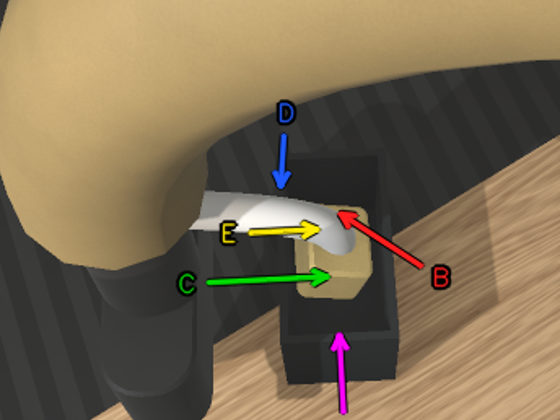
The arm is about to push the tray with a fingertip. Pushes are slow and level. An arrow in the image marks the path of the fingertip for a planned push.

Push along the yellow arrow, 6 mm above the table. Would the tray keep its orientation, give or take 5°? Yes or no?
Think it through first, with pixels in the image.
The push goes from (250, 232) to (316, 229).
In the image, it goes mostly right.
The center of mass is at (335, 271). Projected to the push's height, it's at (336, 287).
The push's line passes above the center of mass.
Pushing right, above the center of mass, turns it clockwise.
Answer: No
